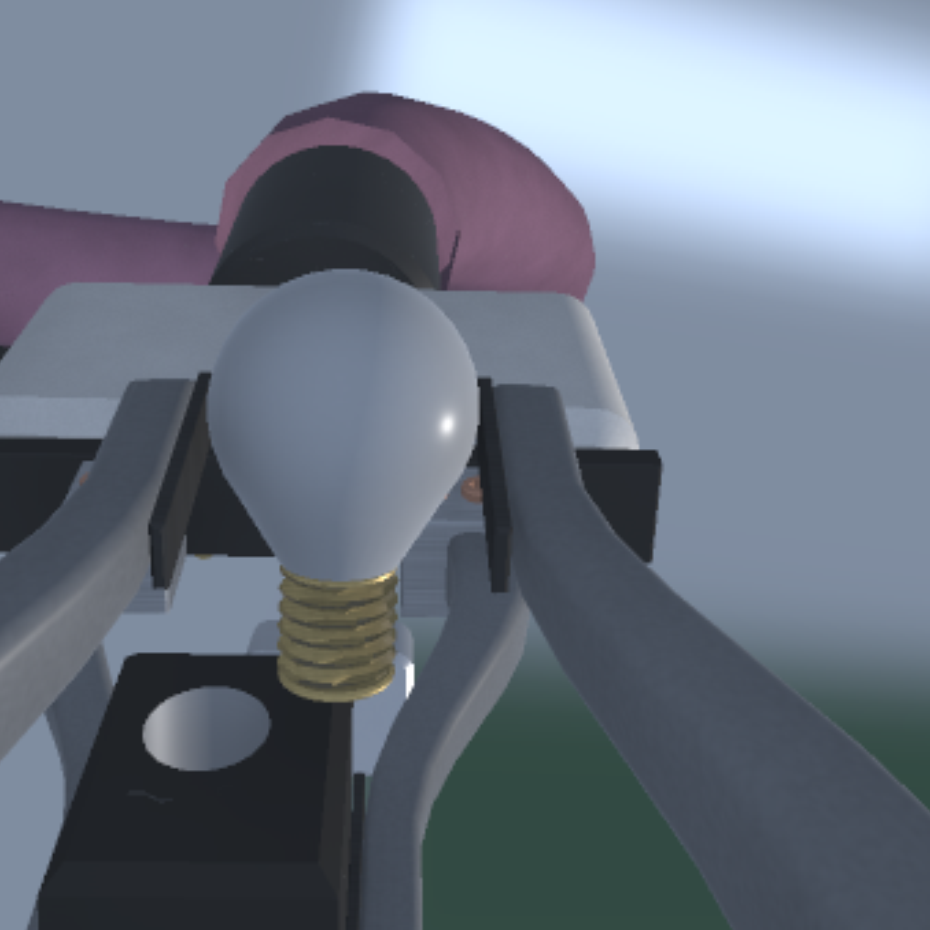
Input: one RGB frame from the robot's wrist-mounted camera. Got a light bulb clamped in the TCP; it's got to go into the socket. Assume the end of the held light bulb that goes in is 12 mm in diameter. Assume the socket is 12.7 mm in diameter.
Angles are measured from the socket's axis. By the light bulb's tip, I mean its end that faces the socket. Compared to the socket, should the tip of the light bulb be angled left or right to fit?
Right.
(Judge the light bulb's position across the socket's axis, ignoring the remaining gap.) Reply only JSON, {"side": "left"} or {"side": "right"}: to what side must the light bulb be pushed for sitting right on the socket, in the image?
{"side": "left"}
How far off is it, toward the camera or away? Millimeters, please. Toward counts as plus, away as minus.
+2 mm
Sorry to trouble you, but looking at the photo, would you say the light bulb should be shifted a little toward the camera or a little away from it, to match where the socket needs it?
away
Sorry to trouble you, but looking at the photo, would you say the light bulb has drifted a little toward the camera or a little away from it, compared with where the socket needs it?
toward
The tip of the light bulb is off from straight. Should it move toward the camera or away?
away
